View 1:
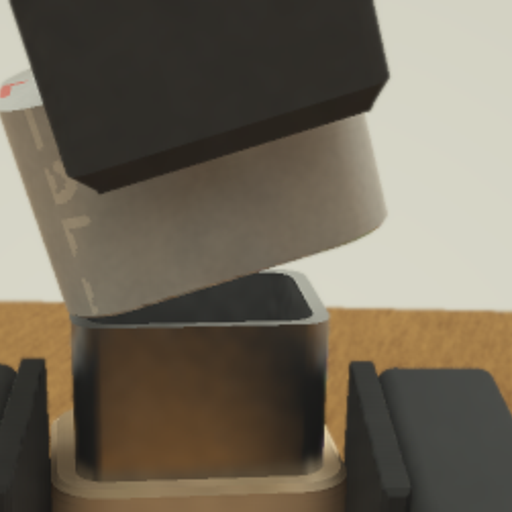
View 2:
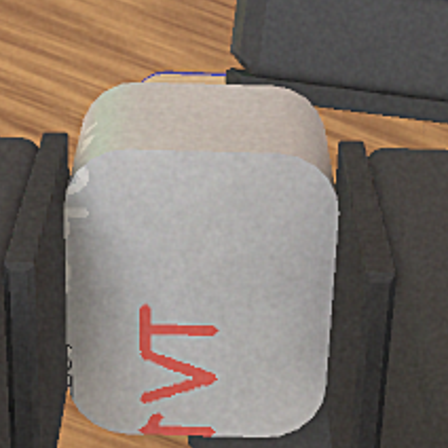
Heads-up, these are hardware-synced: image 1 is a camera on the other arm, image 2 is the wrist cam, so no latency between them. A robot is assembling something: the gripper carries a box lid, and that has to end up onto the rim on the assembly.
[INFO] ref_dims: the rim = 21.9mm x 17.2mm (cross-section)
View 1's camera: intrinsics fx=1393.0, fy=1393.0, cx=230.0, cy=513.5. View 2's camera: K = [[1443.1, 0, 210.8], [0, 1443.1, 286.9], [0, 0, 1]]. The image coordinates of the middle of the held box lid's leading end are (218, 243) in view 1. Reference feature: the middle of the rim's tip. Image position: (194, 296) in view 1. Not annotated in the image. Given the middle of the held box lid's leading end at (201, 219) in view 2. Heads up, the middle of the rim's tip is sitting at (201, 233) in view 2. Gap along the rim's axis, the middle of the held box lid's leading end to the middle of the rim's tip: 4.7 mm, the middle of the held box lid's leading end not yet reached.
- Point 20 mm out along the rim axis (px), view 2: (199, 267)
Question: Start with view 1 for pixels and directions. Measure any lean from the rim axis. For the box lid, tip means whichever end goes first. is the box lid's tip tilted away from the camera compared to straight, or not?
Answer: yes
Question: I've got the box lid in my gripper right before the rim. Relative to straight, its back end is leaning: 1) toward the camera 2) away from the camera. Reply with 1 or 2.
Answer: 1
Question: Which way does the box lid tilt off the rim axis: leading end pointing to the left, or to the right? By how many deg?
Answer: Right, 16°
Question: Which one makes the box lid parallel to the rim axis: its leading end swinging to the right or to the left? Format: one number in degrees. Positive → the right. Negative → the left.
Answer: -16
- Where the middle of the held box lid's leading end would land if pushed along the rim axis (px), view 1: (218, 296)
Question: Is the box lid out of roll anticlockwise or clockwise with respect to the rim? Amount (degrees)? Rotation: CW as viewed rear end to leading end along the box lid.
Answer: 0°
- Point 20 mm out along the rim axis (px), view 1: (195, 59)
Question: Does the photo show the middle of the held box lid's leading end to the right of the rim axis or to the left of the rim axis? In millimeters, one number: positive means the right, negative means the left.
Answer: 2.1
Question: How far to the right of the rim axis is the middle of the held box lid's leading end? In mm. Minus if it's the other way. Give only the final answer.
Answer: 2.1
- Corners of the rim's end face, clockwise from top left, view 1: (68, 272), (301, 268), (335, 323), (70, 329)
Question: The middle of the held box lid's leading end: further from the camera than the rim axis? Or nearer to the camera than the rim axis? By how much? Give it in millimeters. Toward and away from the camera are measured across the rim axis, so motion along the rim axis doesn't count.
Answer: Further, 0.2 mm
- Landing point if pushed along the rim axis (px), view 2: (201, 212)
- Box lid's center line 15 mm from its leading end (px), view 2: (199, 289)
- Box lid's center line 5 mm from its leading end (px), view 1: (202, 188)
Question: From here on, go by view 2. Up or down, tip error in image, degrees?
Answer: Up 16°
